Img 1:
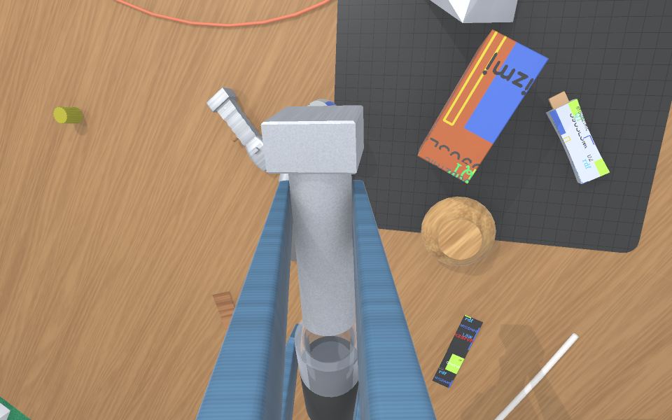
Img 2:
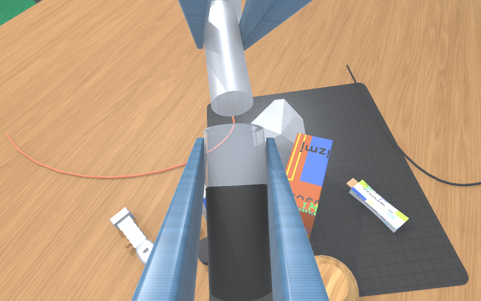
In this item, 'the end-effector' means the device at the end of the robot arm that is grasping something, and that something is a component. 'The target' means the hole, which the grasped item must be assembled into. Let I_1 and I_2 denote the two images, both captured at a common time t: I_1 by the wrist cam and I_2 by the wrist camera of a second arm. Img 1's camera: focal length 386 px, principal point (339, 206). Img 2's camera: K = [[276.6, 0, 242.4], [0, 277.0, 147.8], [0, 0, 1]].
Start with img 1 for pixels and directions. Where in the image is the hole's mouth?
(329, 336)
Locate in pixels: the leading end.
(329, 317)
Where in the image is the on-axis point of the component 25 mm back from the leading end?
(324, 241)
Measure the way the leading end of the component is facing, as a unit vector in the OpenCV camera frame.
[0.04, 0.91, 0.40]
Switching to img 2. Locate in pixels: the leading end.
(232, 104)
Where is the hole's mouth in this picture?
(233, 129)
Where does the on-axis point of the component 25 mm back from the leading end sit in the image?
(224, 53)
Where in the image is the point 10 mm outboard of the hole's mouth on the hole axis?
(232, 102)
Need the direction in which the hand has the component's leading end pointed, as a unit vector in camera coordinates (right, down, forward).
[0.14, 0.88, -0.44]
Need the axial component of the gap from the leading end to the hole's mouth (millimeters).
9.4
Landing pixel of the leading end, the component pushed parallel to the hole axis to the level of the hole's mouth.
(233, 130)
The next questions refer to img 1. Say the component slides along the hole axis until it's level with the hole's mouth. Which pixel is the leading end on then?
(329, 333)
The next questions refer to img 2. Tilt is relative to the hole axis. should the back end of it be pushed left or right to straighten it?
right
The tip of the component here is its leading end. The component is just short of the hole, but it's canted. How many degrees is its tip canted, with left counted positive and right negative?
-5°
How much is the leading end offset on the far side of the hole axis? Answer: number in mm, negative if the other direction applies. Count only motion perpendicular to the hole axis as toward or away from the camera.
0.9
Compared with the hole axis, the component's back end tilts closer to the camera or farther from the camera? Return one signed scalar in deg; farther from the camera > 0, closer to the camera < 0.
20
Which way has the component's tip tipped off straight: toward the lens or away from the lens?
Toward the lens, by 20°.
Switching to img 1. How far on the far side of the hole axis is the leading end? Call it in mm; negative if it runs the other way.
0.9
